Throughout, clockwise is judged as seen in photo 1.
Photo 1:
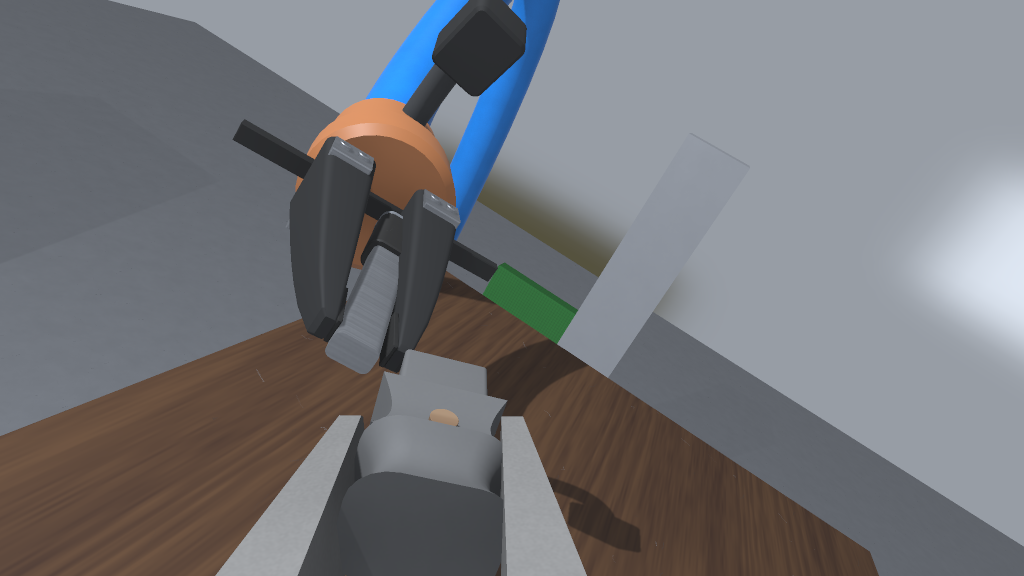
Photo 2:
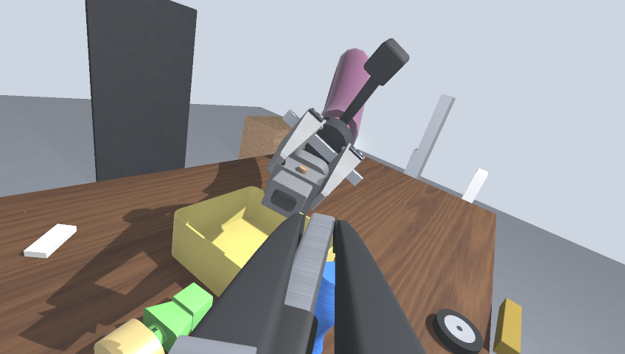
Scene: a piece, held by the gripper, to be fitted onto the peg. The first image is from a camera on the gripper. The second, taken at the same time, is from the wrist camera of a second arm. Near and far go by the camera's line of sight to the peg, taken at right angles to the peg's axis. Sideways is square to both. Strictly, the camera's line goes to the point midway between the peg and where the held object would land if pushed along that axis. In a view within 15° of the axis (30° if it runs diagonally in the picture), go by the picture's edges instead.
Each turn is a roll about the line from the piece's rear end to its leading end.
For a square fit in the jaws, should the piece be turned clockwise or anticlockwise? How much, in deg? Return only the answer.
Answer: anticlockwise, 16 degrees

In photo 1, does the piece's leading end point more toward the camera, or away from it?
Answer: away
